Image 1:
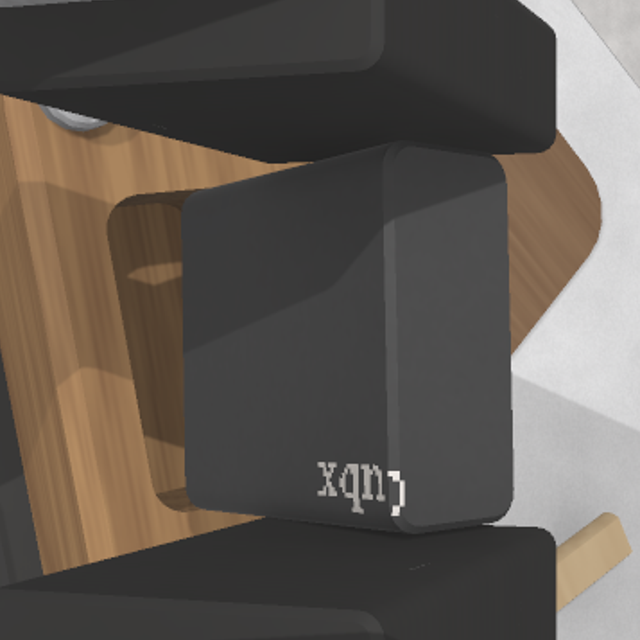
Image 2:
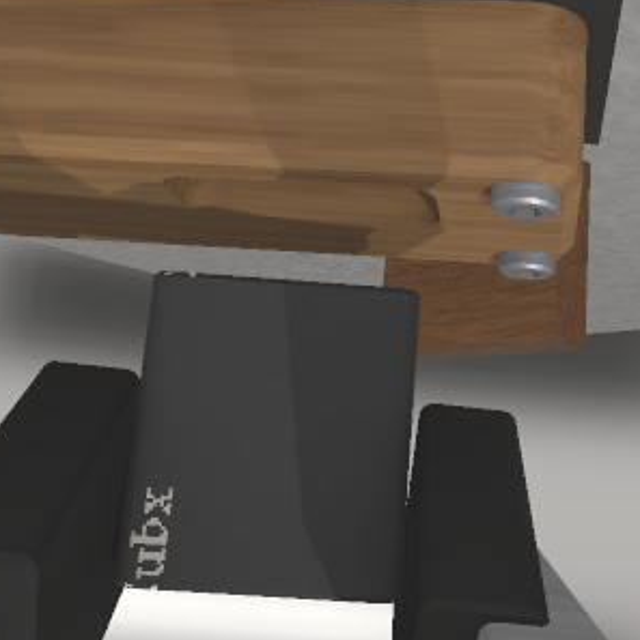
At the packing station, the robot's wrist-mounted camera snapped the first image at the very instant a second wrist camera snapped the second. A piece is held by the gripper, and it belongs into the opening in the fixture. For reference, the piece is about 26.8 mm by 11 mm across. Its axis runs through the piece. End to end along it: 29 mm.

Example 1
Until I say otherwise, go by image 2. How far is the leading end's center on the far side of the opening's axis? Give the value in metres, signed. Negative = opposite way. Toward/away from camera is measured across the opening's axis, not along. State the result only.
-0.0001

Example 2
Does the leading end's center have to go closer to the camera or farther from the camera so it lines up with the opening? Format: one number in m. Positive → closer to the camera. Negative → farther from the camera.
-0.0001

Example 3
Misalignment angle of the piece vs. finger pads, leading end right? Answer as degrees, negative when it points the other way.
-2

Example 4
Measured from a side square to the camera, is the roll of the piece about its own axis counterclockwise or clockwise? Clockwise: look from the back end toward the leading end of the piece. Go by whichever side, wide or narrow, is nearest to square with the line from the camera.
counterclockwise

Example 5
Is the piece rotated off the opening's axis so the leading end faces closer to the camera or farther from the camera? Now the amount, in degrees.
closer, 6 degrees

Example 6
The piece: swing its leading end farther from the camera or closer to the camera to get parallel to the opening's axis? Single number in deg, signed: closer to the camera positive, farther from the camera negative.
-6

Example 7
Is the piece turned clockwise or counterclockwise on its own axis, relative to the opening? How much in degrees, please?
clockwise, 10 degrees

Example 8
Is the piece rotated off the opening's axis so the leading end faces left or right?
left

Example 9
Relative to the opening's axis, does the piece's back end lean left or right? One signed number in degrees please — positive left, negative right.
-2
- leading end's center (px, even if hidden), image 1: (241, 349)
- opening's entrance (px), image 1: (202, 348)
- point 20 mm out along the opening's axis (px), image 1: (297, 345)
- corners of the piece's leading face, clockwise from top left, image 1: (183, 195), (289, 205), (295, 494), (188, 505)
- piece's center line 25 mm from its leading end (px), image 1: (418, 338)
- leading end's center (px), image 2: (290, 284)
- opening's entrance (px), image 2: (303, 201)
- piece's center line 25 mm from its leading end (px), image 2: (265, 539)
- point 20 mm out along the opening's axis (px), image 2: (279, 391)
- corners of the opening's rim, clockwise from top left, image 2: (152, 174), (432, 188), (443, 226), (191, 212)
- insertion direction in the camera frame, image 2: [0.08, -0.93, 0.35]
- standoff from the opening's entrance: 0.0091 m
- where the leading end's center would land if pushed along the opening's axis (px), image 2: (301, 201)
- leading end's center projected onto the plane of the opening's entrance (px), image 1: (201, 350)
